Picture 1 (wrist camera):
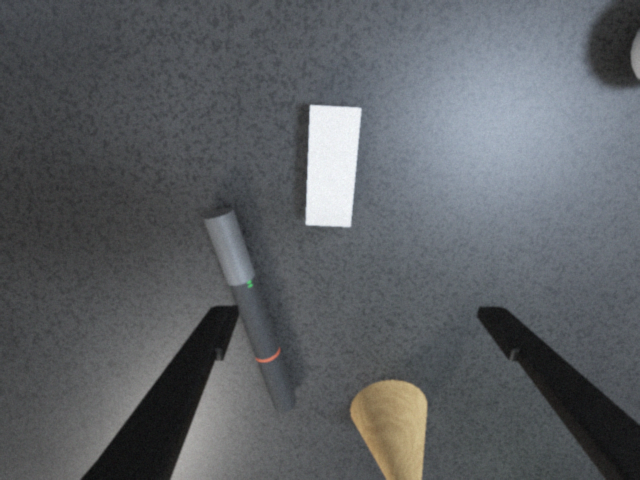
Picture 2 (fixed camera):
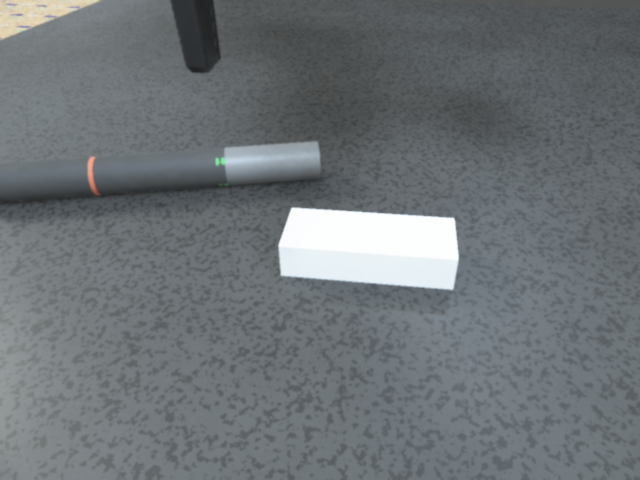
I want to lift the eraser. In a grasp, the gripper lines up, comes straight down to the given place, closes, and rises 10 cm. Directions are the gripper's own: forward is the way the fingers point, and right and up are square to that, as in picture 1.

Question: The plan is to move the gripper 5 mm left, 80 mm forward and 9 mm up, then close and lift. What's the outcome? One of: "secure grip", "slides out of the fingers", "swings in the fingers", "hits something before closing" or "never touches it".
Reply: secure grip
